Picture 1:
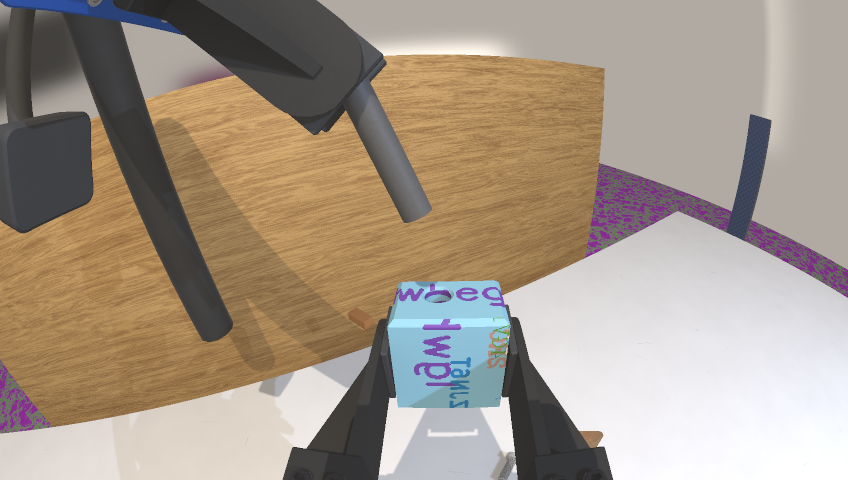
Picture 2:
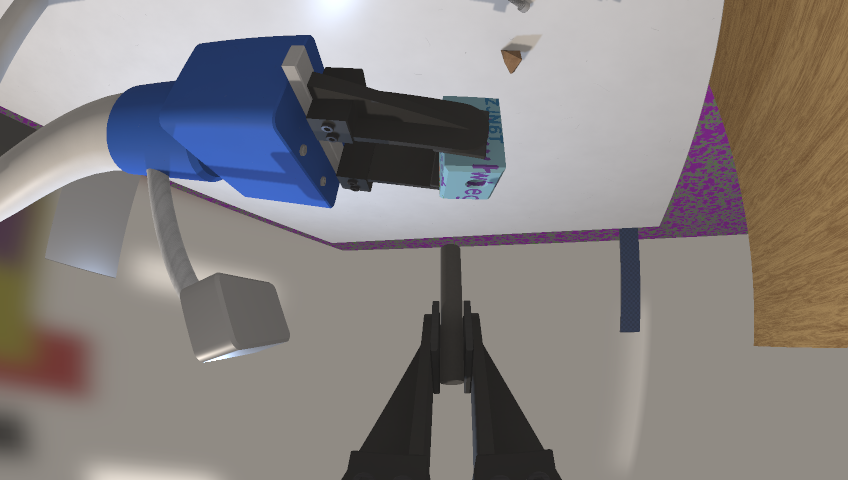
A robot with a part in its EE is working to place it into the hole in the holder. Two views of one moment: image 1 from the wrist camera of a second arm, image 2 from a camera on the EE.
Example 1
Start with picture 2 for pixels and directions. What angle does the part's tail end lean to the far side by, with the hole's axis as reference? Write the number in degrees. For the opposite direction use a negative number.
-23

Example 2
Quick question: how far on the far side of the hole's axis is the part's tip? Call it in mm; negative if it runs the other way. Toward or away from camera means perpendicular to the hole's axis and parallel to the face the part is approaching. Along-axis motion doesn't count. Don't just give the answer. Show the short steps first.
Picture 2: leading end at (450, 249), hole at (476, 184)
Picture 1: leading end at (417, 214), hole at (437, 294)
Let g be the gap along the axis, d the offset away from picture 2's camera, and s the offset to the right in picture 2
s ≈ -11.8 mm
In picture 2 it looks 25.7 mm out along the axis: 0.92 g + 0.39 d + 0.02 s = 25.7
In picture 1 it looks -4.4 mm across the axis (right is positive): 0.99 d - 0.1 s = -4.4
Solving: g = 30.6 mm, d = -5.6 mm
Answer: -5.6

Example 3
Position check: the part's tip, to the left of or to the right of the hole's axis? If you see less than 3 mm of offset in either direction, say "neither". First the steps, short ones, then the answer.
Leading end at (450, 249), hole at (476, 184)
Gap along the axis ≈ 30.6 mm
Pushed straight in, it lands at (449, 179)
Its miss has a component of 27.1 px left
Scale that way ≈ 2.3 px/mm
Offset = 27.1 / 2.3 = 11.8 mm
Answer: Left
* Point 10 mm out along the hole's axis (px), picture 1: (437, 266)
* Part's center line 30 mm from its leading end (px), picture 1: (362, 105)
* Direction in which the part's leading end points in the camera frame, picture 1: [0.42, 0.84, 0.34]
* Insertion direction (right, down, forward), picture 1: [0.04, 0.93, 0.37]
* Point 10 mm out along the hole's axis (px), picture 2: (477, 205)
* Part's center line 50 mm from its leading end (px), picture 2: (451, 372)
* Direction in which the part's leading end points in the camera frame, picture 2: [0.03, -0.80, 0.59]
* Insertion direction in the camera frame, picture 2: [0.01, -0.97, 0.24]
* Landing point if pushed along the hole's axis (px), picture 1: (422, 316)
